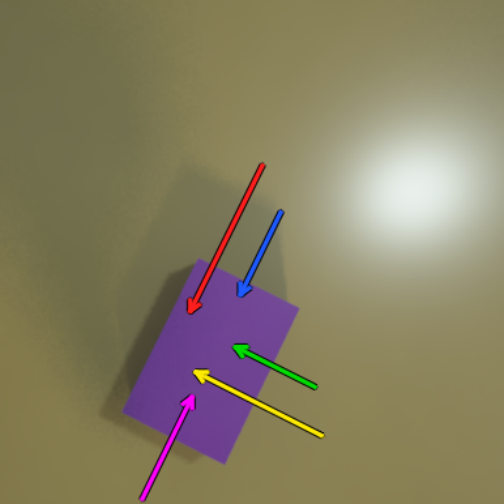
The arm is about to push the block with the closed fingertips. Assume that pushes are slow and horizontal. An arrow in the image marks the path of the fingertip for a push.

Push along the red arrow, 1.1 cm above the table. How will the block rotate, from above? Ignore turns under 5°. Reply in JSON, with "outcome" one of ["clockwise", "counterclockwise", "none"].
{"outcome": "counterclockwise"}
